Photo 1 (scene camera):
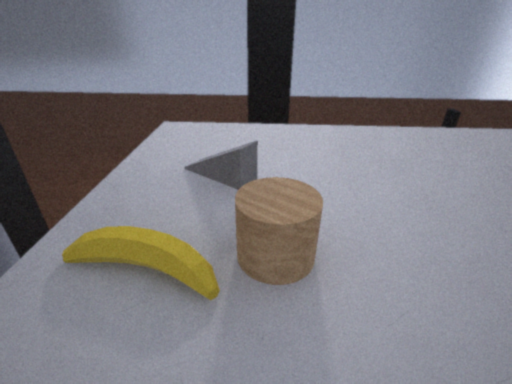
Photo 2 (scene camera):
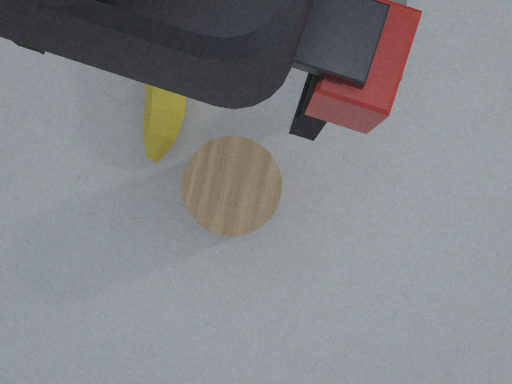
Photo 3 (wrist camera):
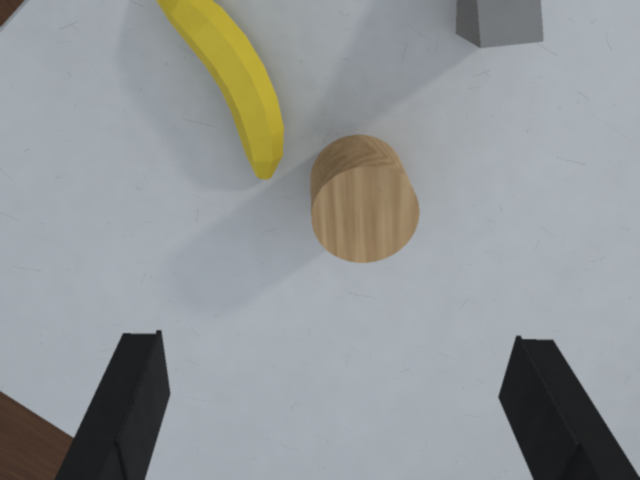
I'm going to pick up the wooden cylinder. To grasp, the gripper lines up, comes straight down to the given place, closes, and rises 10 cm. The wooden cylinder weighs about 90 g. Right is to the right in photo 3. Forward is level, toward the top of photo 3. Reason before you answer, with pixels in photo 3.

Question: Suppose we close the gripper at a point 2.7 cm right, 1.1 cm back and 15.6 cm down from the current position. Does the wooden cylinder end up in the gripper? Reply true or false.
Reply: Open fingertips: [286, 176] and [456, 180]
Their height above the table: 4.6 cm
Way in: clear.
The fingers overlap it by 0.7 cm from their tips.
Width at the pads: 5.6 cm
Once gripped, the pads press on it about 20° from head-on.
Weight: about 90 g
Center of mass: [360, 197], 2.0 cm horizontally from the middle of where it's gripped
The pads can hold that.
Answer: true
